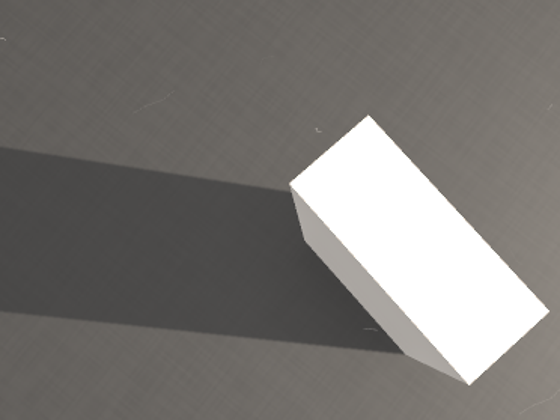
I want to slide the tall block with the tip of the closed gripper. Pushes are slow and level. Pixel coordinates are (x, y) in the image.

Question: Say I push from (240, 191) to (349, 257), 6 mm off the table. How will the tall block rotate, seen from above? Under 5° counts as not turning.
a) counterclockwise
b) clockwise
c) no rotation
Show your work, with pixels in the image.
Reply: In the image, it goes mostly right.
The center of mass is at (391, 265). Projected to the push's height, it's at (378, 275).
The push's line passes through the center of mass.
Pushing right, through the center of mass, slides it with almost no turn.
Answer: c
